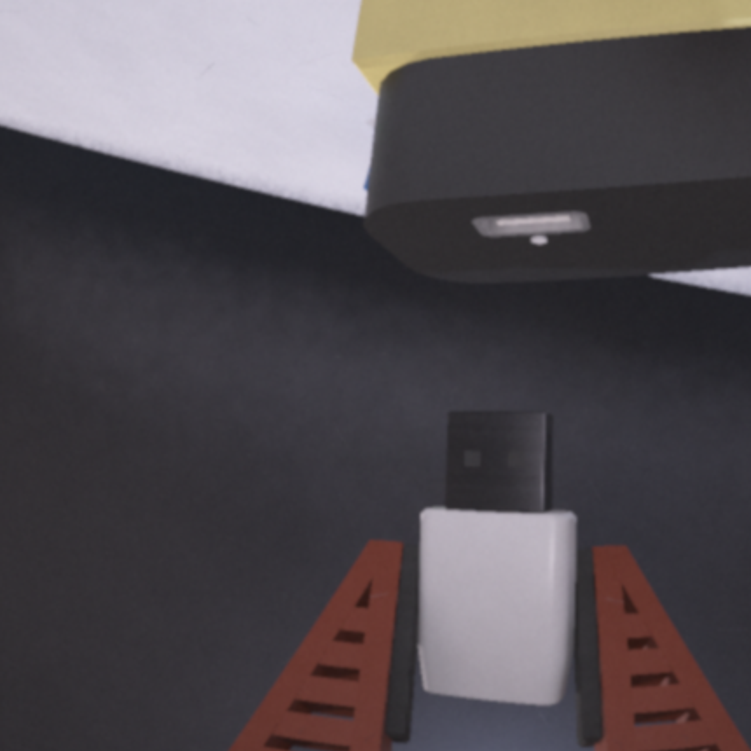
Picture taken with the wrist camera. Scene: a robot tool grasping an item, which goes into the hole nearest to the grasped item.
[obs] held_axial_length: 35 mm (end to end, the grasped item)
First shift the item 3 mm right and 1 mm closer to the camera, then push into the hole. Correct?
No. Roll the item 2 deg clockwise, as seen from its tail end. Then make that move, and guide it straight in.
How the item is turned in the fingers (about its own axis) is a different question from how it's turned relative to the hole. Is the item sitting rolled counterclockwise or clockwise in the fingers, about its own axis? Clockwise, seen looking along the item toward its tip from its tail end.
Counterclockwise
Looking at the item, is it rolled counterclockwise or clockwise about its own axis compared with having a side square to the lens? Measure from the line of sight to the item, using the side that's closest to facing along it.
Counterclockwise
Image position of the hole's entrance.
(531, 224)
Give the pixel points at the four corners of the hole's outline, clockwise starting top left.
(479, 220), (578, 214), (583, 228), (488, 233)
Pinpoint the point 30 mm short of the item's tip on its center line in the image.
(495, 654)
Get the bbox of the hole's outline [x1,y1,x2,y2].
[479, 214, 583, 233]
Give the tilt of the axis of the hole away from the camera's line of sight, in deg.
70 deg
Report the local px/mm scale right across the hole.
7.8
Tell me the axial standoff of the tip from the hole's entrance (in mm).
24 mm
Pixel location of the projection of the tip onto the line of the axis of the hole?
(529, 412)
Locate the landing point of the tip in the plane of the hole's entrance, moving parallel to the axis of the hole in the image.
(505, 226)
